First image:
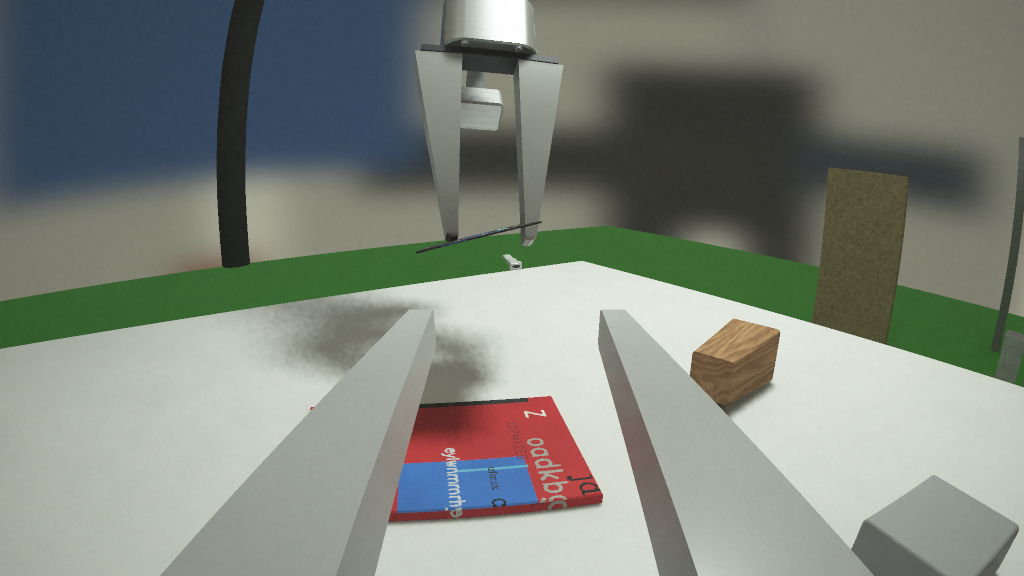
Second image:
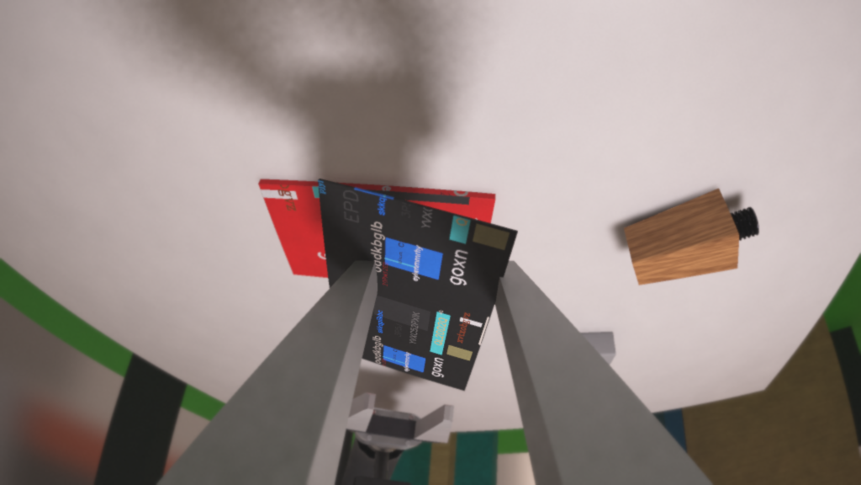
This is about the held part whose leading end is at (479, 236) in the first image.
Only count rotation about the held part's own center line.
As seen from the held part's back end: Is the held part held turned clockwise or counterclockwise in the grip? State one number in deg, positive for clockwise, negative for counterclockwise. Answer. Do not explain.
+16
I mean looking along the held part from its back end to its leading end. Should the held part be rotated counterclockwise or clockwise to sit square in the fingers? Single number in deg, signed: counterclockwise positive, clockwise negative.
+16
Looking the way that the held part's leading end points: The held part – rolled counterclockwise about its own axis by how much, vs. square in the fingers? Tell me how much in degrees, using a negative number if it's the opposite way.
-16
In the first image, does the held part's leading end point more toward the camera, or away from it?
Toward
